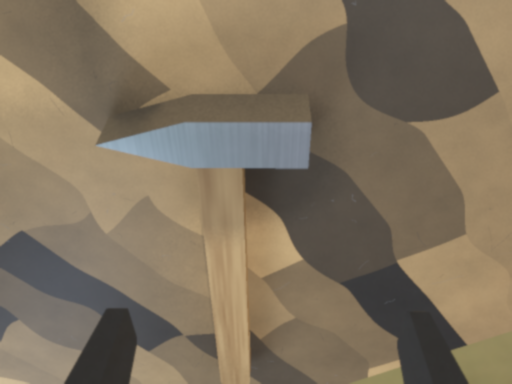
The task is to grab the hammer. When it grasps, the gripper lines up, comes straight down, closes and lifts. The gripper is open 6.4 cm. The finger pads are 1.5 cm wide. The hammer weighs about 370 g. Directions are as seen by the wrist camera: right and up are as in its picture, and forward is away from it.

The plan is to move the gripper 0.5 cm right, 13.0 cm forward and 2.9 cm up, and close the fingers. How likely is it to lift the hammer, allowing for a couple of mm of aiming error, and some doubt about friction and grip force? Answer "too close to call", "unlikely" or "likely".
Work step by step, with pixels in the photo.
Open fingertips: [207, 196] and [332, 197]
Their height above the table: 0.9 cm
Way in: a finger hits the hammer at [201, 217].
Answer: unlikely

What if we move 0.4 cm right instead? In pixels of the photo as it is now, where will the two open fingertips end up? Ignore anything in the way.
[149, 322] and [418, 325]

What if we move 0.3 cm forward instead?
[135, 320] and [398, 323]

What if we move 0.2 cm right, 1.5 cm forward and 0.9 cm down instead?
[153, 340] and [391, 343]

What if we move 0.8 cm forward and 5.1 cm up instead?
[141, 116] and [391, 117]
